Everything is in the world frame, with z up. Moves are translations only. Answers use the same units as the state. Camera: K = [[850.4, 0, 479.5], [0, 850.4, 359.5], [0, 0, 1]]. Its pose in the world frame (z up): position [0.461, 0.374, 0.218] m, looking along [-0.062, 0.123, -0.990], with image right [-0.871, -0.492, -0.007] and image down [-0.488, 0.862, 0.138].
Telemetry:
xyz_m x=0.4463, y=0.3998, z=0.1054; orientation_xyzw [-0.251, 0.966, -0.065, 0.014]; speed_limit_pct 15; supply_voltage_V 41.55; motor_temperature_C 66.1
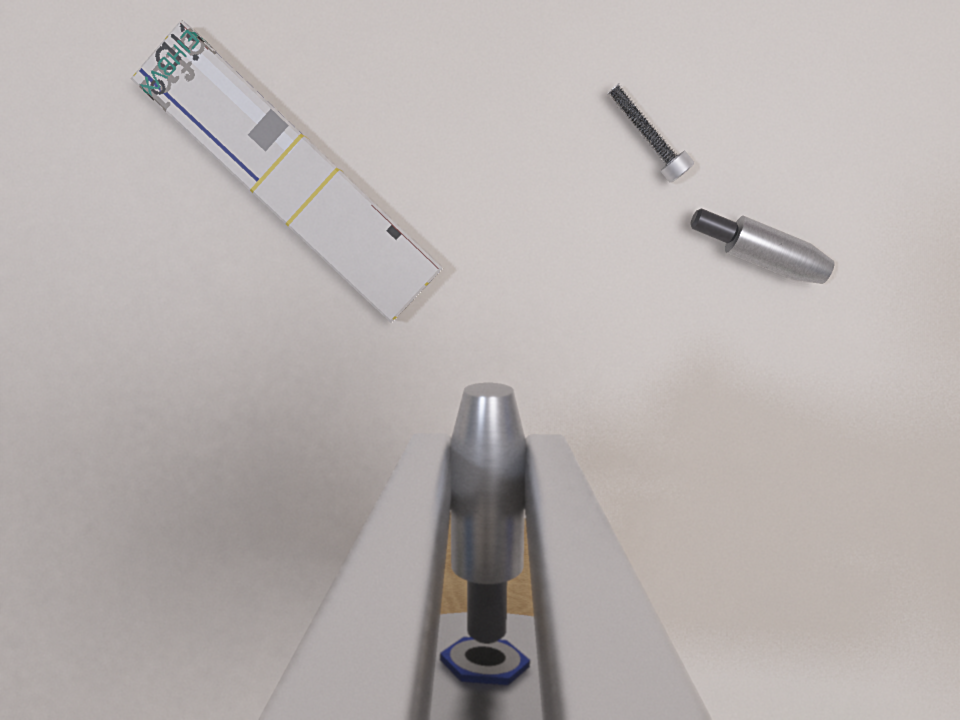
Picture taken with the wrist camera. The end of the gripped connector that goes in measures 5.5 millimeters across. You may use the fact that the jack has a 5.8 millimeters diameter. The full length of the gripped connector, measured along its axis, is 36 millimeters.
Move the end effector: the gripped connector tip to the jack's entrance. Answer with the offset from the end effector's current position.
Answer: x=-0.0013, y=0.0027, z=0.0001
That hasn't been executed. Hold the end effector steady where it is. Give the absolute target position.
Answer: x=0.4463, y=0.3998, z=0.1054
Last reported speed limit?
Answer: 15%
